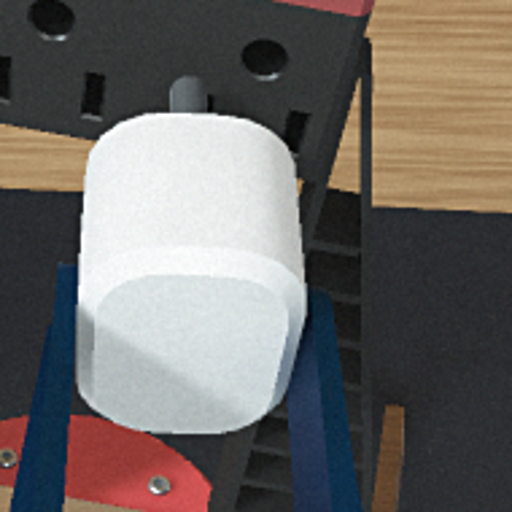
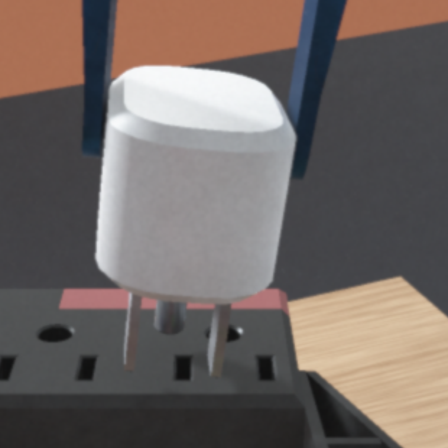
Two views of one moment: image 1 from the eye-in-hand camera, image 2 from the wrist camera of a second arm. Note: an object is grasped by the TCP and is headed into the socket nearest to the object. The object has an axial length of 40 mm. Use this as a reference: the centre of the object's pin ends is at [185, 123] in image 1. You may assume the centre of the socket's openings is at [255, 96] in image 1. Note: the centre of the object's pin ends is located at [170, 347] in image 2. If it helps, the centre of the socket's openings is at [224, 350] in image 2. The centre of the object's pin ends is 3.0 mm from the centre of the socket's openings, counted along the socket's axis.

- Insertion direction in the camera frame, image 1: [0.13, -0.77, 0.62]
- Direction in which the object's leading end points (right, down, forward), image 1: [0.01, -0.79, 0.61]
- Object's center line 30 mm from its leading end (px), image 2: [192, 163]
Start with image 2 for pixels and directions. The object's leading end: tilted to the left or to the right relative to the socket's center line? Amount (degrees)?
Left, 7 deg
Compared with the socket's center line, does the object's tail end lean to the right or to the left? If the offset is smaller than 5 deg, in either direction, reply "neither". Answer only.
Right
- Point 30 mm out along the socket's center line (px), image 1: [235, 260]
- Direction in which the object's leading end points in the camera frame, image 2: [-0.12, 0.90, 0.43]
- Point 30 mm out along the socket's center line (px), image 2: [226, 171]
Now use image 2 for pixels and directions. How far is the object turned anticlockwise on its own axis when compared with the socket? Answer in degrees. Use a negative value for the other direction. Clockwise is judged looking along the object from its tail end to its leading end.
4
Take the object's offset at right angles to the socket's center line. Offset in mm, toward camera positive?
4.2 mm
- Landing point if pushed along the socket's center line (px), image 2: [170, 364]
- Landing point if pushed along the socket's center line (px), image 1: [187, 109]
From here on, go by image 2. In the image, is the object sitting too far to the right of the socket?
No
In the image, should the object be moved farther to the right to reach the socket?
Yes
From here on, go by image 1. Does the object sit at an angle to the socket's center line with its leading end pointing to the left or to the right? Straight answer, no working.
Left
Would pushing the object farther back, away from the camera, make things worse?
Yes
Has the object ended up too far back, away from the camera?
Yes
